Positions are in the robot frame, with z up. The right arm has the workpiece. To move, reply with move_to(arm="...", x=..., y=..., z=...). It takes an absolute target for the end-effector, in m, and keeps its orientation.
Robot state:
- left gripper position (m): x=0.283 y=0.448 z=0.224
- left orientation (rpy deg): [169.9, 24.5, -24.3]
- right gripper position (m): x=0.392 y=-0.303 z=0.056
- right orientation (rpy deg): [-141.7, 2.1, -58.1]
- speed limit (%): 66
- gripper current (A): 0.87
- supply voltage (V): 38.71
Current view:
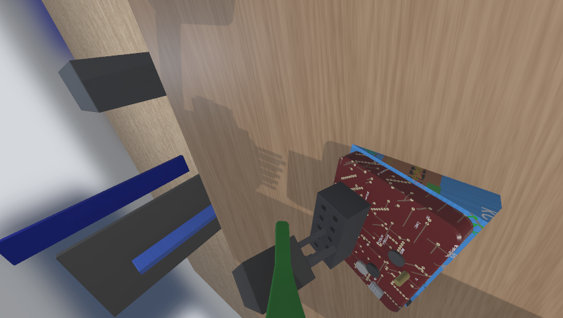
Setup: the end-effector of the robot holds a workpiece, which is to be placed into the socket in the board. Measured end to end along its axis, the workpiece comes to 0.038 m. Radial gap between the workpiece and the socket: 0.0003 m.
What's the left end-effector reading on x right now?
0.283 m

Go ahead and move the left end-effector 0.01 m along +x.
move_to(arm="left", x=0.293, y=0.448, z=0.224)
